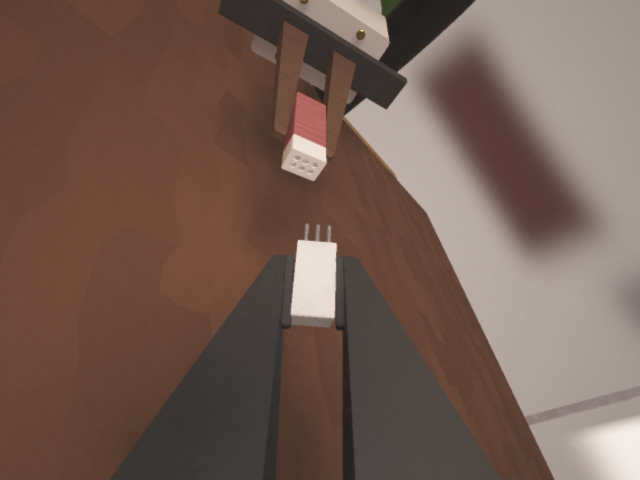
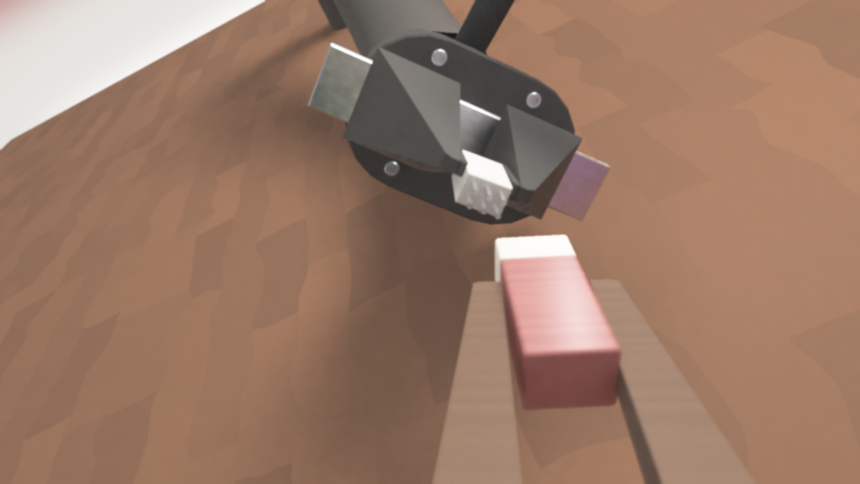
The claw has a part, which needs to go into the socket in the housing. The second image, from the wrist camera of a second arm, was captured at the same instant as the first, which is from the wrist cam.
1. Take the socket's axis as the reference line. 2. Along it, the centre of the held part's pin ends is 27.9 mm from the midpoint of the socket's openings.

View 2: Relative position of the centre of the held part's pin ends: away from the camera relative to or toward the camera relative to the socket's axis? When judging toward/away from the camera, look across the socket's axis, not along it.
Toward
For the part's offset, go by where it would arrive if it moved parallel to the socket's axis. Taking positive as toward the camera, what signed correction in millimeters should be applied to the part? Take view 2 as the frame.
-1.9 mm
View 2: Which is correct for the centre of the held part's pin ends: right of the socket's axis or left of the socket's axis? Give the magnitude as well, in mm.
Left, 5.5 mm
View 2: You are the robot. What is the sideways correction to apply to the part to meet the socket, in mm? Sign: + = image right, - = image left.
+5.5 mm
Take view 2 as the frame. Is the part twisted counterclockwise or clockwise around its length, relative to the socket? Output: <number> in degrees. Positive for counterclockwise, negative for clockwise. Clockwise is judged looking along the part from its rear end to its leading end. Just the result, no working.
24
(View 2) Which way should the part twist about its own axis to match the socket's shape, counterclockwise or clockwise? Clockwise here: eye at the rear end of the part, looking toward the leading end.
Clockwise
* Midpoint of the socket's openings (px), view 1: [303, 165]
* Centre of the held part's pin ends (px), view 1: [317, 229]
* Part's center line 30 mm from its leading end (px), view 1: [311, 319]
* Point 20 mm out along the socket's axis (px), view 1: [301, 205]
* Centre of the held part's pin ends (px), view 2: [486, 204]
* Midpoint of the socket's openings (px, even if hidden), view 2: [530, 260]
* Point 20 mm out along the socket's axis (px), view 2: [516, 218]
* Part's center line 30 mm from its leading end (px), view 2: [476, 170]
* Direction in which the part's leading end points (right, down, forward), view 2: [0.01, 0.36, -0.93]
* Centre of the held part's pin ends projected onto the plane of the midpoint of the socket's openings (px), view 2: [500, 260]
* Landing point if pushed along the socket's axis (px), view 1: [318, 170]
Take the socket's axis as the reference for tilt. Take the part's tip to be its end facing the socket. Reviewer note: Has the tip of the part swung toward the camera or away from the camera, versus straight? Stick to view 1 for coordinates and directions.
The tip has swung 4° toward the camera.
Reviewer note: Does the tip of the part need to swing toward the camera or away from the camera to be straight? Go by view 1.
The tip needs to swing 4° away from the camera.
